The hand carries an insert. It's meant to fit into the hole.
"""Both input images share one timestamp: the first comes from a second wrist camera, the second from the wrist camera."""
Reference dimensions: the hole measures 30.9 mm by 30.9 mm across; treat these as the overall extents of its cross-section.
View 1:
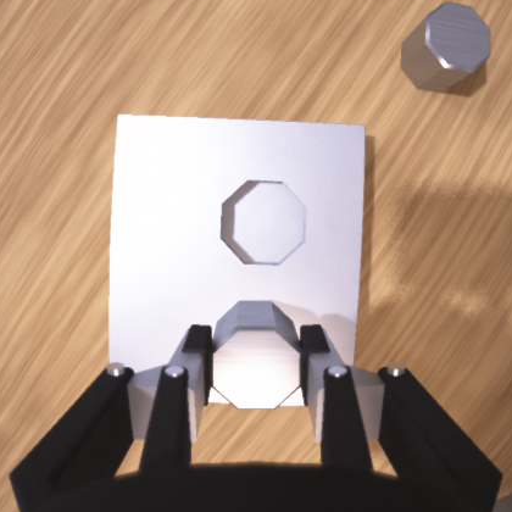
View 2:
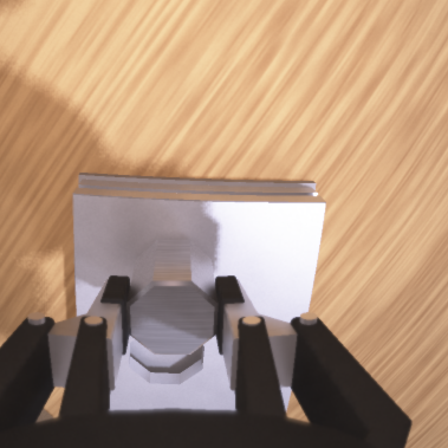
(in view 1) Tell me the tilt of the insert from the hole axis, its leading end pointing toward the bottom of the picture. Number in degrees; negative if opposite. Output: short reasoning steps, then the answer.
Leading end at [254, 335]
30 mm back along its center line: [256, 364]
If it were straight, that would be at [254, 362]
The difference has a component of 2.2 px toward the bottom of the picture
At about 2.97 px/mm, that's 2.2 / 2.97 = 0.7 mm
Its rear end leans asin(0.7 / 30) = 1° that way, so its leading end points toward the top of the picture
Final answer: -1
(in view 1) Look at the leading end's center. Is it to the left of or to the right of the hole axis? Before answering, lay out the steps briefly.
Leading end at [254, 335], hole at [263, 222]
Gap along the axis ≈ 0.5 mm
Pushed straight in, it lands at [254, 335]
Its miss has a component of 8.6 px left
Scale that way ≈ 2.75 px/mm
Offset = 8.6 / 2.75 = 3.1 mm
Final answer: left
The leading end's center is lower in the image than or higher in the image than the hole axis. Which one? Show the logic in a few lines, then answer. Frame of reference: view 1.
Leading end at [254, 335], hole at [263, 222]
Gap along the axis ≈ 0.5 mm
Pushed straight in, it lands at [254, 335]
Its miss has a component of 112.9 px toward the bottom of the picture
Scale that way ≈ 2.68 px/mm
Offset = 112.9 / 2.68 = 42.1 mm
Final answer: lower
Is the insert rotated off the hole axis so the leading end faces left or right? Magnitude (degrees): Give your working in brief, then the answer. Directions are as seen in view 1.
Leading end at [254, 335]
30 mm back along its center line: [256, 364]
If it were straight, that would be at [254, 362]
The difference has a component of 1.6 px right
At about 3.27 px/mm, that's 1.6 / 3.27 = 0.5 mm
Its rear end leans asin(0.5 / 30) = 1° that way, so its leading end points left
Final answer: left, 1 degree
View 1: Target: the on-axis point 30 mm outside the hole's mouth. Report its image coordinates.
[264, 227]
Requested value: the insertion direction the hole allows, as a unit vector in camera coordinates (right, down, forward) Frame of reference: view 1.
[0.00, 0.12, 0.99]
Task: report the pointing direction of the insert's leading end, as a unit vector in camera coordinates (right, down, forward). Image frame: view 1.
[-0.02, 0.09, 1.00]
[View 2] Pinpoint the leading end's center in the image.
[173, 271]
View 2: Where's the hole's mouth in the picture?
[166, 357]
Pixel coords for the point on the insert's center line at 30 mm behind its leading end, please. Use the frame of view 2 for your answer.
[172, 312]
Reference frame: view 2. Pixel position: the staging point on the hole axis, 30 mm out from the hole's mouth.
[165, 405]
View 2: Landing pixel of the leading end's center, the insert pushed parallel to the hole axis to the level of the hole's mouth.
[173, 271]
